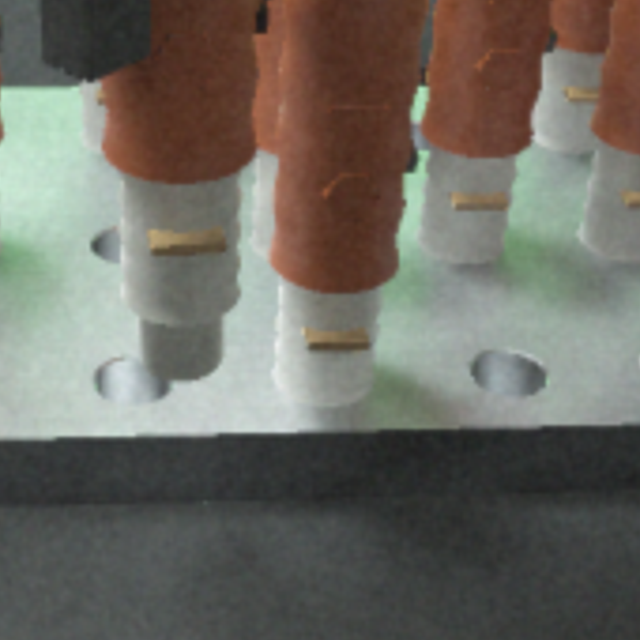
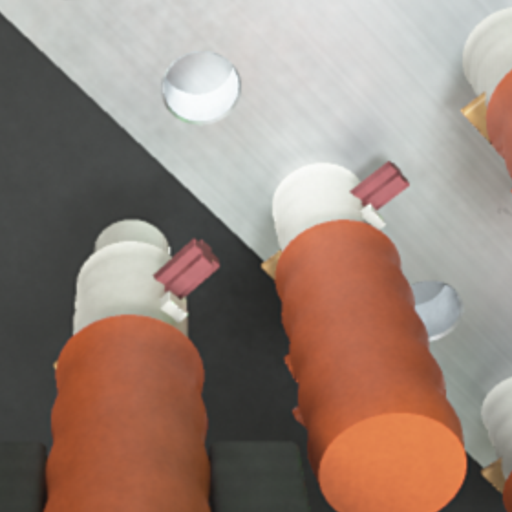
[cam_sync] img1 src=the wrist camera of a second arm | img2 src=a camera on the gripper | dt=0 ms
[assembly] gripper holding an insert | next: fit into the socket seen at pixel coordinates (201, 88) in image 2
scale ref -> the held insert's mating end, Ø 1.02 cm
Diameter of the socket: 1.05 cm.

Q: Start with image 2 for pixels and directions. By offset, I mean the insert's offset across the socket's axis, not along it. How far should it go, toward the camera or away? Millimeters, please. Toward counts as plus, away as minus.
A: +15.9 mm

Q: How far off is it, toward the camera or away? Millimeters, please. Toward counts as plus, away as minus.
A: -15.9 mm

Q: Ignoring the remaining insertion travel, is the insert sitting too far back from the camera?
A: Yes.

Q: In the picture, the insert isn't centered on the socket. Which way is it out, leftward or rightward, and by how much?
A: Leftward, 10.8 mm

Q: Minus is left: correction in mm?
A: 10.8 mm

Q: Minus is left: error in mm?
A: -10.8 mm
